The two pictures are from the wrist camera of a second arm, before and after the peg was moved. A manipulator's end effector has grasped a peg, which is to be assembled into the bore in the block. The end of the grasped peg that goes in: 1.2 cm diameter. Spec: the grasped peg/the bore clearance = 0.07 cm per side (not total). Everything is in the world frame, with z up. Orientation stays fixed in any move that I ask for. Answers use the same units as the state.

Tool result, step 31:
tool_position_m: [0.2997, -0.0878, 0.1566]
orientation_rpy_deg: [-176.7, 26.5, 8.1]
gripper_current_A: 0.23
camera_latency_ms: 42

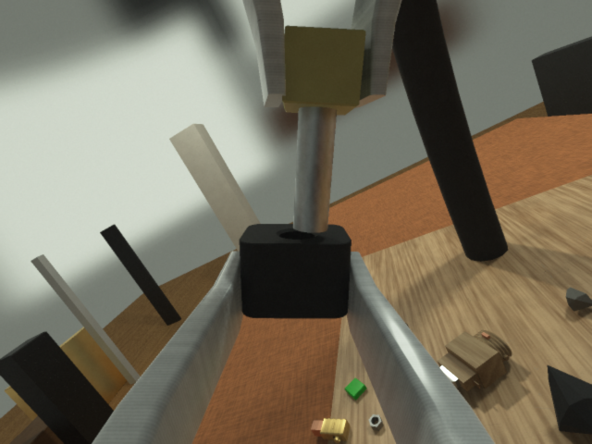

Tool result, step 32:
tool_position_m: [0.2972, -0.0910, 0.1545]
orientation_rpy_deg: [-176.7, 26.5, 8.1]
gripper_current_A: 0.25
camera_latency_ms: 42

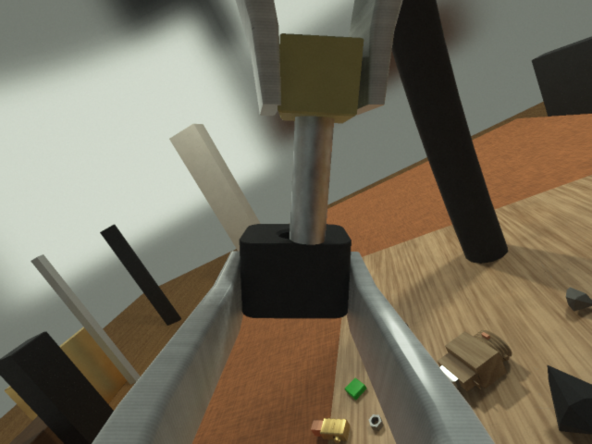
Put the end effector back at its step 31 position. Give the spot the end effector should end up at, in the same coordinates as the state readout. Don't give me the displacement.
[0.2997, -0.0878, 0.1566]
